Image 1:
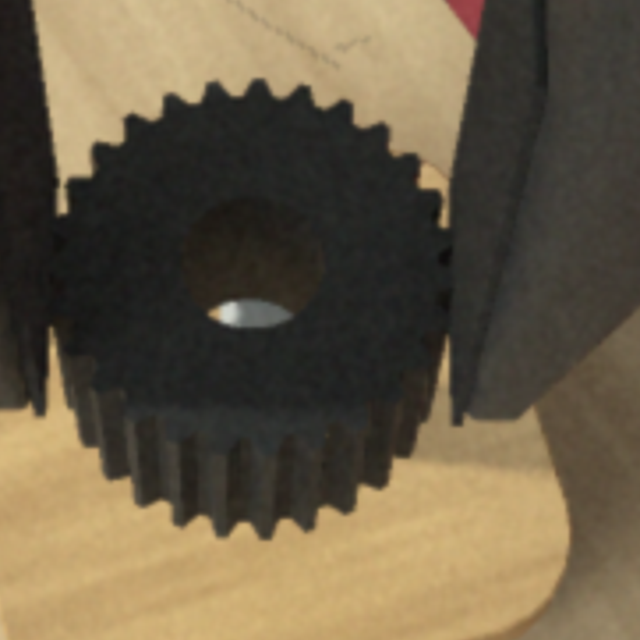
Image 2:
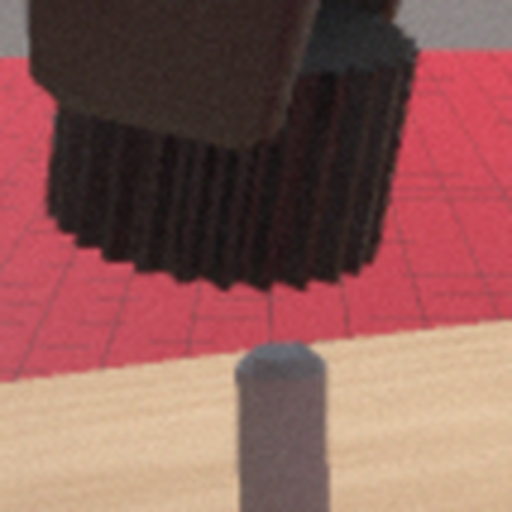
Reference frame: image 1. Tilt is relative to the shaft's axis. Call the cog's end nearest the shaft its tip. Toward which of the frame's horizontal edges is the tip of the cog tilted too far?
Toward the bottom edge
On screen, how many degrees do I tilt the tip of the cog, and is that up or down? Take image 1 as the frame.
11.6°, up
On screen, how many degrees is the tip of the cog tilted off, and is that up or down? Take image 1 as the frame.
11.6°, down
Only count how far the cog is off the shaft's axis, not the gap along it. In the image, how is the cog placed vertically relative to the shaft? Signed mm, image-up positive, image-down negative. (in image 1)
-5.6 mm
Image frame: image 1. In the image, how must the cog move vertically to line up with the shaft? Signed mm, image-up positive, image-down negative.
+5.6 mm
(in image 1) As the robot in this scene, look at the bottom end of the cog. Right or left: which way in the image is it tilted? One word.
left
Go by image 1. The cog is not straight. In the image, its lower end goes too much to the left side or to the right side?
left
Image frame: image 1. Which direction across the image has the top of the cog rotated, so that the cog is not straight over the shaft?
Right
